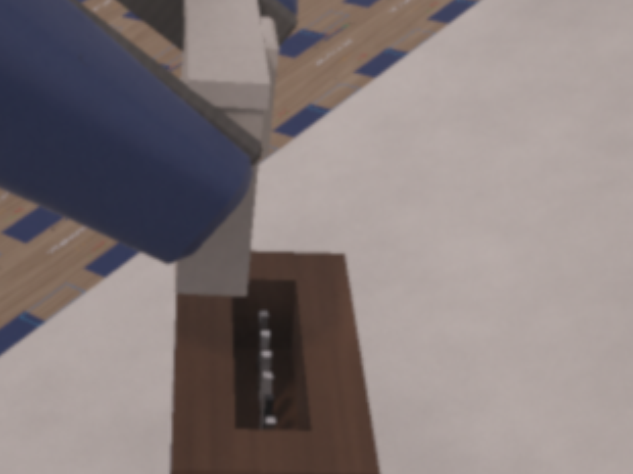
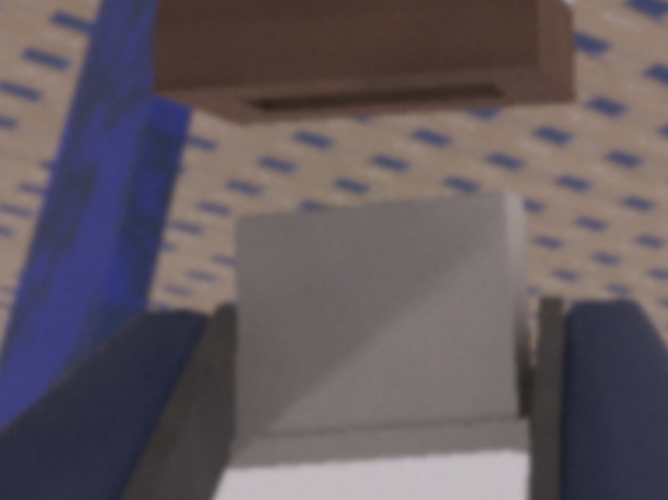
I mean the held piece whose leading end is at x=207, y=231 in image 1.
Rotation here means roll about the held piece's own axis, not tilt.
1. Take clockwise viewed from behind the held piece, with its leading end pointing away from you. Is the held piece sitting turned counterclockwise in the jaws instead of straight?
Yes
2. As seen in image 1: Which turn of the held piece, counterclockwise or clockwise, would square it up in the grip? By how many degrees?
10° clockwise
